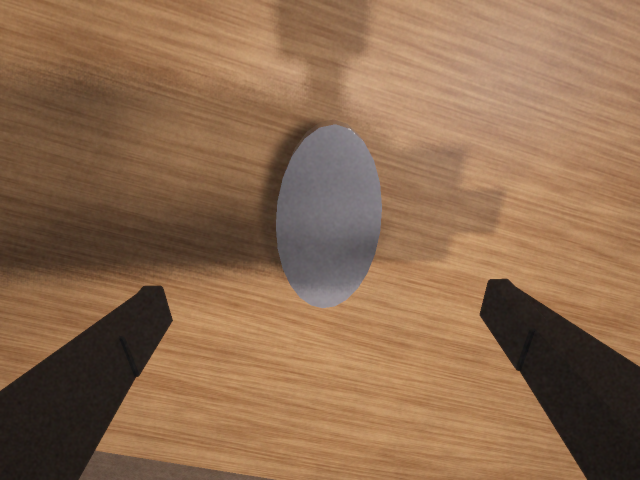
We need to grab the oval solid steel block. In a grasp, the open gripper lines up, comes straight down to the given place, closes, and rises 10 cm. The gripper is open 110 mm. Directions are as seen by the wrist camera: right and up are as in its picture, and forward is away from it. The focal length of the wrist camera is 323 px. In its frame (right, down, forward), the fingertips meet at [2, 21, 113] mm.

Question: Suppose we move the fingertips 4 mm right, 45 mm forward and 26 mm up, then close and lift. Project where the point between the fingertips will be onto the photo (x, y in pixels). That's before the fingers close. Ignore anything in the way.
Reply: [332, 229]

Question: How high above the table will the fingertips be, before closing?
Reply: 10 mm

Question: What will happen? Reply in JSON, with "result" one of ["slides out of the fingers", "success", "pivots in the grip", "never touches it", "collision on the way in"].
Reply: {"result": "success"}

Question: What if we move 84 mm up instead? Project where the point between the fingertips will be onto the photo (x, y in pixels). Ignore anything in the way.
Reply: [324, 61]

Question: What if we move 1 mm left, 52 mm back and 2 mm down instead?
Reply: [323, 362]

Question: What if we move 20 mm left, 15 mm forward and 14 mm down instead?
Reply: [274, 328]

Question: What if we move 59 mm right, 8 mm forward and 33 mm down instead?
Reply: [482, 384]

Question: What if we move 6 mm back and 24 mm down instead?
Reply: [325, 376]

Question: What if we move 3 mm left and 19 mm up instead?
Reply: [316, 247]
